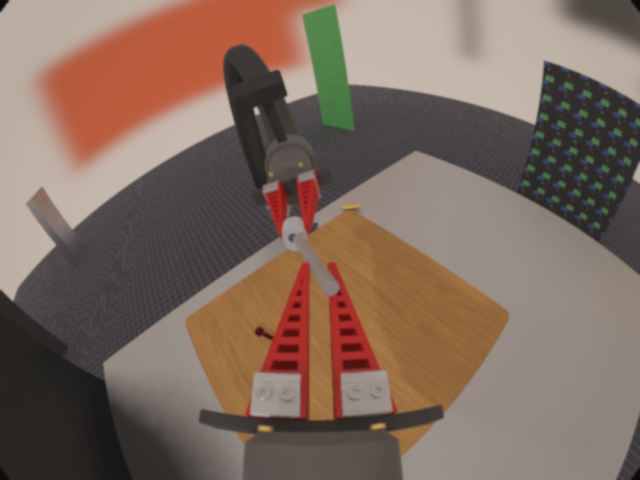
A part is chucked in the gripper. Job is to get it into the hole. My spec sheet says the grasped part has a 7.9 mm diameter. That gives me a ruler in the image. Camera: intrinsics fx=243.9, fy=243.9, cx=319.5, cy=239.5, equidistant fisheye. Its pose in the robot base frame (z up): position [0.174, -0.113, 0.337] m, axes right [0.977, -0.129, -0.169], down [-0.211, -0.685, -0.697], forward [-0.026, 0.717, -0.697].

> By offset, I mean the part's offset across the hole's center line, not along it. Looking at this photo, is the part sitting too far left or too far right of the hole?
It's sitting too far right.
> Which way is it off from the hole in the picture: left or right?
Right
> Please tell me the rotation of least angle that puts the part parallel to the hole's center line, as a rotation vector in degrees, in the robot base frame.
[7, -4, -13]
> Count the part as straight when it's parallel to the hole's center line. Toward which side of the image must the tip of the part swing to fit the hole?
Right
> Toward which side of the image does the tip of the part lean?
Left
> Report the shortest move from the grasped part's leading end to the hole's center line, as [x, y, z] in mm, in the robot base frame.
[-4.5, -0.4, -1.3]
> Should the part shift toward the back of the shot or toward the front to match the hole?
Toward the back
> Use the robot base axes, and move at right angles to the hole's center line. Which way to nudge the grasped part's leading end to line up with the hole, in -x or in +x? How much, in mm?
-x, 4.5 mm
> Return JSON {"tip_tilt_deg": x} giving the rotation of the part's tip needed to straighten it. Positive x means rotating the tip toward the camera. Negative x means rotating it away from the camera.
{"tip_tilt_deg": 10.2}
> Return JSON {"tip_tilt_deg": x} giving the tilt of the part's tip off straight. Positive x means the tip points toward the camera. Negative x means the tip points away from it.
{"tip_tilt_deg": -10.2}
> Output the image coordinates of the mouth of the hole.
(293, 238)
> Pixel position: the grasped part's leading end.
(298, 238)
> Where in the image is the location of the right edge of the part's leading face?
(303, 238)
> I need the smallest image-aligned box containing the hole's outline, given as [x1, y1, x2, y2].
[287, 233, 298, 242]
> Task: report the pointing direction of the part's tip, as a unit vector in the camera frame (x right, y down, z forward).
[-0.28, -0.31, 0.91]
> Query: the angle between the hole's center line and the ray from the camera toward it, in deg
28.0°
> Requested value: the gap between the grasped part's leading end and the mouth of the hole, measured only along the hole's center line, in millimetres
5.6 mm
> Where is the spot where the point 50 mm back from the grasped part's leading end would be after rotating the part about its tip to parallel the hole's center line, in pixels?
(298, 279)
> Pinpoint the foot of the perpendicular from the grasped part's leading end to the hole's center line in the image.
(293, 241)
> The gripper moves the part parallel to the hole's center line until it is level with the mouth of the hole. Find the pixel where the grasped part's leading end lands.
(298, 235)
